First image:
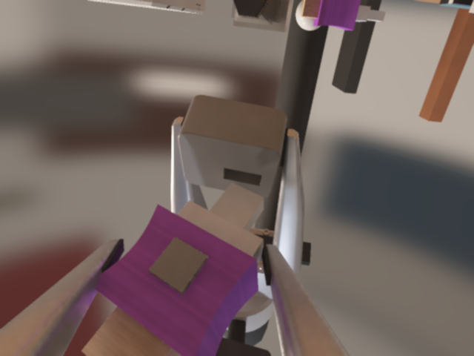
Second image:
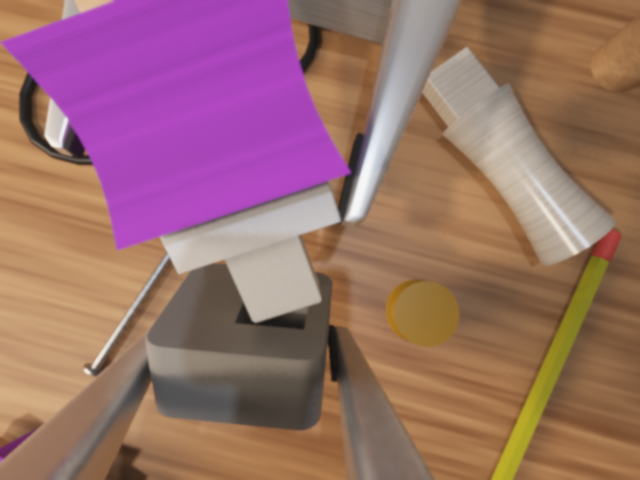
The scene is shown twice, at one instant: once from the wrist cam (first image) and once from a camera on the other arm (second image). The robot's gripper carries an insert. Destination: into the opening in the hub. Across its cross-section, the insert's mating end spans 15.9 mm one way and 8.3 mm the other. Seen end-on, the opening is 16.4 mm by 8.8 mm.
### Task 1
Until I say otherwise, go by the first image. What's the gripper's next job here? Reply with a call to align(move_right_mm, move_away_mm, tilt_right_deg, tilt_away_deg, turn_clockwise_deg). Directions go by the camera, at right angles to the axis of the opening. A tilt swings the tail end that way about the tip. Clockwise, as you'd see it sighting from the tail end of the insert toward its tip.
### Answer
align(-4.2, -3.2, 21, 0, 9)
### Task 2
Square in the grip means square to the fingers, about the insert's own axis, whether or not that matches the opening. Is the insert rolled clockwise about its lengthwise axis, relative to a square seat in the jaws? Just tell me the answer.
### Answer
no
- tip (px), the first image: (248, 195)
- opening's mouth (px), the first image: (242, 177)
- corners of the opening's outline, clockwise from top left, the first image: (223, 167), (262, 175), (259, 186), (223, 178)
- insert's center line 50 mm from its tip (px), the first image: (174, 297)
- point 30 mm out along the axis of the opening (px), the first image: (227, 242)
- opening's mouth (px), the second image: (272, 315)
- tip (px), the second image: (287, 303)
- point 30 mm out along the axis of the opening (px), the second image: (273, 199)
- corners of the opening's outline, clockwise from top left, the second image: (243, 301), (307, 307), (304, 329), (234, 323)
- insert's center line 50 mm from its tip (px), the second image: (197, 81)
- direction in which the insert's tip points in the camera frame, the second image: [0.30, 0.87, 0.38]
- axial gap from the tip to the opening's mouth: 6.3 mm
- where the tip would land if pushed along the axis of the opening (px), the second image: (287, 325)
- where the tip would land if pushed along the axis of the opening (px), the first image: (250, 183)
